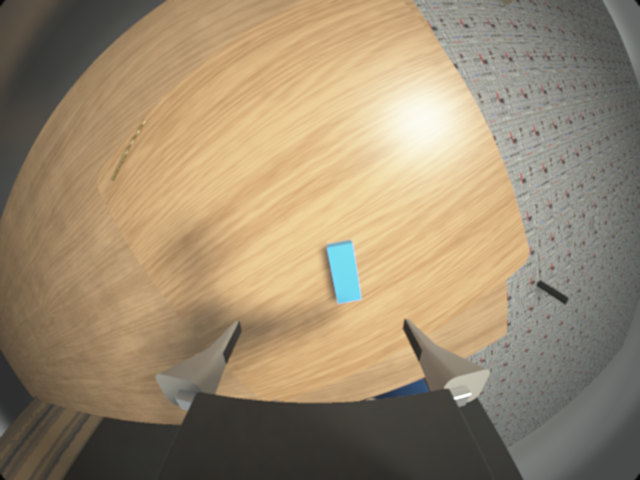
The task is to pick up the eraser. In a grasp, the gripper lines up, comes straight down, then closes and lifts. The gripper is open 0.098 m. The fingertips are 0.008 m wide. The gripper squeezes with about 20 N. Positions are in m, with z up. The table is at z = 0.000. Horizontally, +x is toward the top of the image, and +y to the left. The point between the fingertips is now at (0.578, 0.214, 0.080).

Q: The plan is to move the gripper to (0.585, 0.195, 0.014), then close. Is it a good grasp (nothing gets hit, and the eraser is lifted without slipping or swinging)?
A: No.

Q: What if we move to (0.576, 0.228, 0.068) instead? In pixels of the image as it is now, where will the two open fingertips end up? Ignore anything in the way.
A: (227, 317) and (376, 317)

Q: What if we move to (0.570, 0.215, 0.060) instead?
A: (249, 318) and (391, 316)

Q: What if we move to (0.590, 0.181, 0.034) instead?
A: (299, 278) and (426, 274)

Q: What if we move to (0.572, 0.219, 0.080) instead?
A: (234, 332) and (392, 331)
